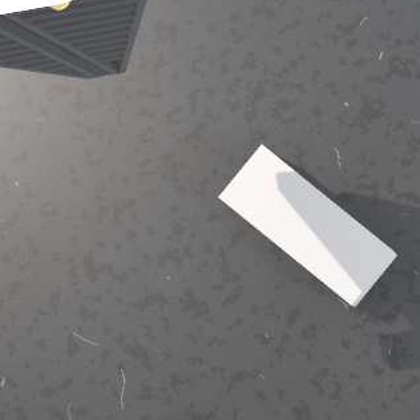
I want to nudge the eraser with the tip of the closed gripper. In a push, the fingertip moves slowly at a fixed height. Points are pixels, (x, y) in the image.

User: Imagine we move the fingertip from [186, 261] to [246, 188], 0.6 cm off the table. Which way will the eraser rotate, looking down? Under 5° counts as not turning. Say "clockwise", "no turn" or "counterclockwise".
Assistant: clockwise
